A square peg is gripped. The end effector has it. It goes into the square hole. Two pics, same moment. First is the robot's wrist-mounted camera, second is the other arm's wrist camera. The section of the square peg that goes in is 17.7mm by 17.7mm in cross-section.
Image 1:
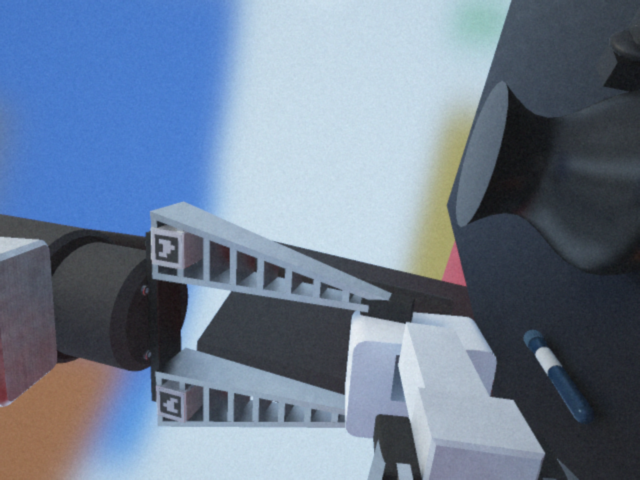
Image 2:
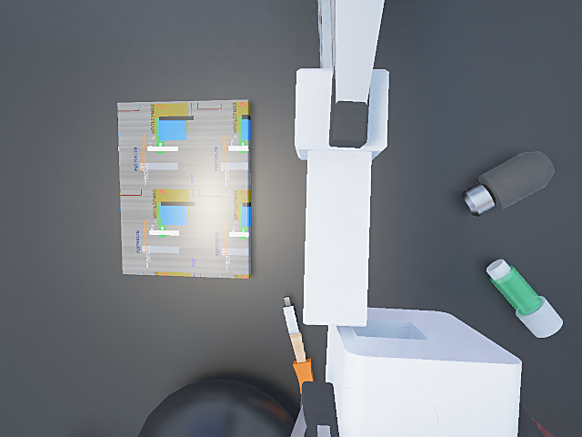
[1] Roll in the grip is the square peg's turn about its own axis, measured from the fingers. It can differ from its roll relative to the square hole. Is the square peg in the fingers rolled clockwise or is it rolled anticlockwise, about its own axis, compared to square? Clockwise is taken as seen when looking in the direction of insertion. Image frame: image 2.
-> clockwise
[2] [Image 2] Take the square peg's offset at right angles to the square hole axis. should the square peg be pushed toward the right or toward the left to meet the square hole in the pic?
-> toward the right
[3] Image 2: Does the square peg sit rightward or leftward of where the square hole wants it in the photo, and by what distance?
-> Leftward, 16 mm
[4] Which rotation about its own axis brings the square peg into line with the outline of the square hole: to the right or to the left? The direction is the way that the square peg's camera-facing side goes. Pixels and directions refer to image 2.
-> right
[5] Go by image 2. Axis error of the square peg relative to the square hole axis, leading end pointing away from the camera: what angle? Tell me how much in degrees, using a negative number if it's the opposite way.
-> 0
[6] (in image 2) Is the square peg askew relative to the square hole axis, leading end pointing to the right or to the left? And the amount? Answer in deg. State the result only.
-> right, 1°
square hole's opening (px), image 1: (419, 380)
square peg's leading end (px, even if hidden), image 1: (425, 346)
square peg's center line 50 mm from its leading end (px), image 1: (456, 434)
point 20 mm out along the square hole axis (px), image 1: (428, 413)
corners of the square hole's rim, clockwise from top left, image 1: (396, 354), (449, 359), (441, 405), (390, 400)
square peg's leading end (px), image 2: (333, 318)
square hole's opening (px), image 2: (385, 328)
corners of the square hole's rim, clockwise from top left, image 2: (347, 317), (409, 321), (429, 340), (356, 336)
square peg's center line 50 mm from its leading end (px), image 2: (337, 151)
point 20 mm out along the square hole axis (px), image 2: (389, 261)
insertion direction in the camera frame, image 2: [-0.05, 1.00, 0.01]
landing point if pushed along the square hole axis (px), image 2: (332, 325)
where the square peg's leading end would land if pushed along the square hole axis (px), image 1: (424, 343)
